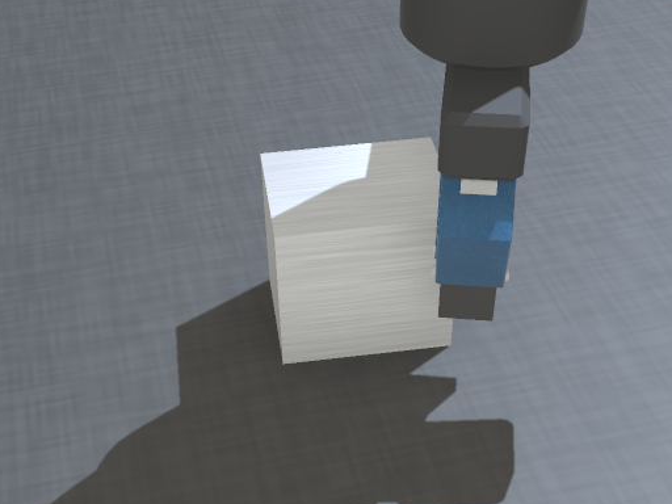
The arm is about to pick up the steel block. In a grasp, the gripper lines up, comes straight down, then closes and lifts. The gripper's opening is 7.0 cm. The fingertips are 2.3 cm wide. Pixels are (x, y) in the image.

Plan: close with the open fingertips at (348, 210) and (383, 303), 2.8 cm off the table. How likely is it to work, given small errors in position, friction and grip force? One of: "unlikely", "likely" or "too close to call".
too close to call
